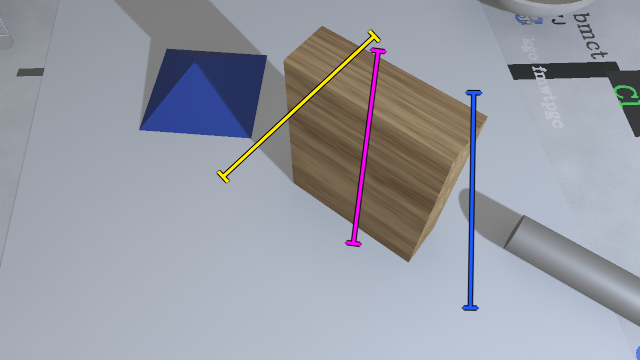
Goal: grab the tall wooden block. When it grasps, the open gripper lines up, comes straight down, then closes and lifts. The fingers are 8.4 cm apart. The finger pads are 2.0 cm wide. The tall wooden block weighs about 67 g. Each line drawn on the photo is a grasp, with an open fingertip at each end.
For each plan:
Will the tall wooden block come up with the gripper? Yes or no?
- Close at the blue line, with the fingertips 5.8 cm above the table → No
